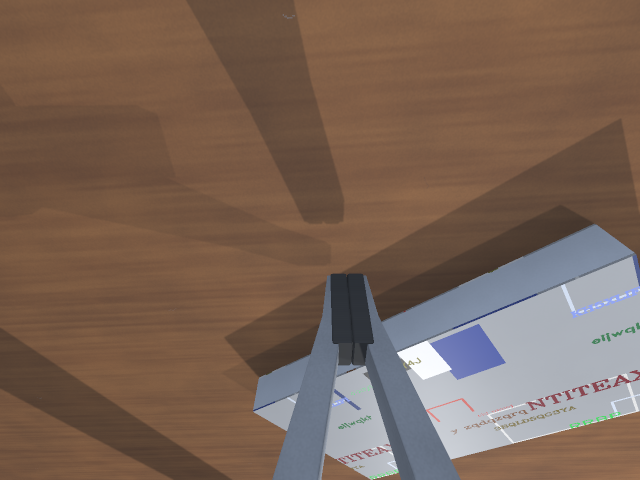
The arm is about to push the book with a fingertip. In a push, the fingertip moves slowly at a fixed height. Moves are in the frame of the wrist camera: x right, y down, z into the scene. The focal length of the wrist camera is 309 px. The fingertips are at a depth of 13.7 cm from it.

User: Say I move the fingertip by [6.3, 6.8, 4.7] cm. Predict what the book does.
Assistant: It slides along with almost no turn.
